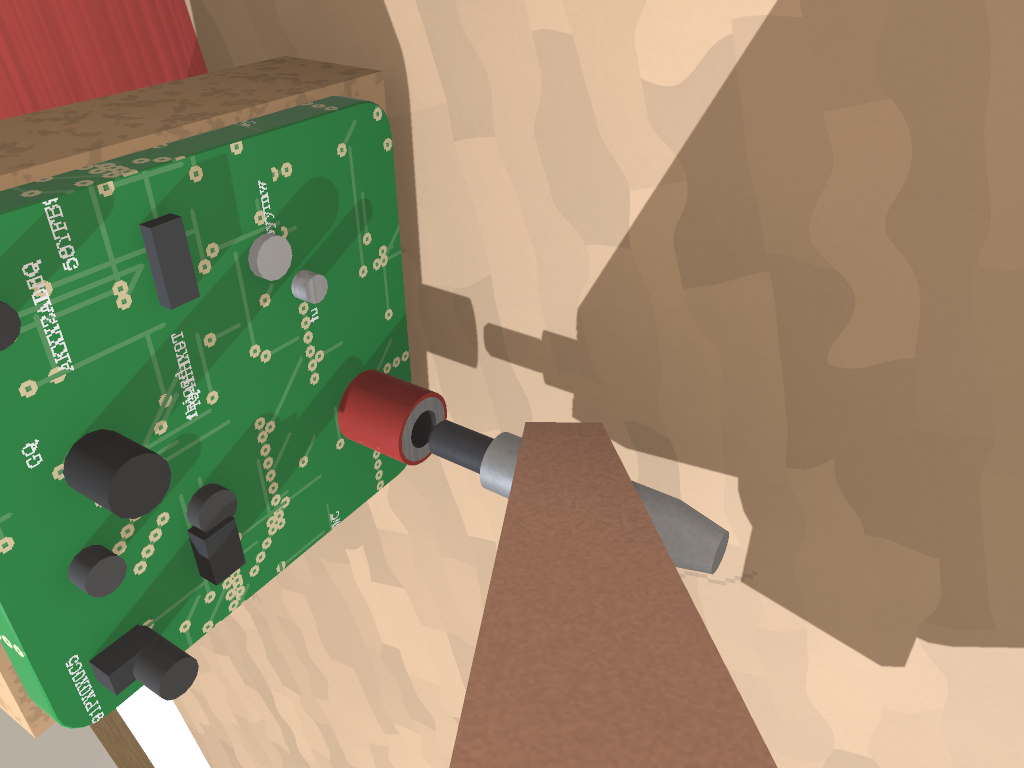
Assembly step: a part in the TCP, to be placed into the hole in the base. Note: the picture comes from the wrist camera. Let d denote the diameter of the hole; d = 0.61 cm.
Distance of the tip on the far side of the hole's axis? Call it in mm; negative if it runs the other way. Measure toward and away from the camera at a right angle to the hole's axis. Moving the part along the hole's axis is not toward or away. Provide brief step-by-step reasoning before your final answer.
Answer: Tip at (436, 435), hole at (423, 429)
Gap along the axis ≈ 2.6 mm
Pushed straight in, it lands at (423, 429)
Its miss has a component of 0.3 px closer to the camera
Scale that way ≈ 3.52 px/mm
Offset = 0.3 / 3.52 = 0.1 mm
Final answer: -0.1
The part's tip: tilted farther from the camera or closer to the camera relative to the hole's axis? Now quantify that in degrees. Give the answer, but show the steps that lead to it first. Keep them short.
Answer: If it were straight, the part would be seen about 59° from end-on
It's seen about 59° from end-on
Its rear end leans 59 - 59 = 0°
Final answer: 0 degrees
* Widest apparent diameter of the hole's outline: 40 px
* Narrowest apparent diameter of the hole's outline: 21 px
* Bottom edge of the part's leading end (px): (431, 447)
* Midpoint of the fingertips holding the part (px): (561, 476)
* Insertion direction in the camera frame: [-0.84, -0.30, 0.46]
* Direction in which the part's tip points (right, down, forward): [-0.84, -0.30, 0.46]
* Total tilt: 0 degrees
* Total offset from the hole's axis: 0.2 mm
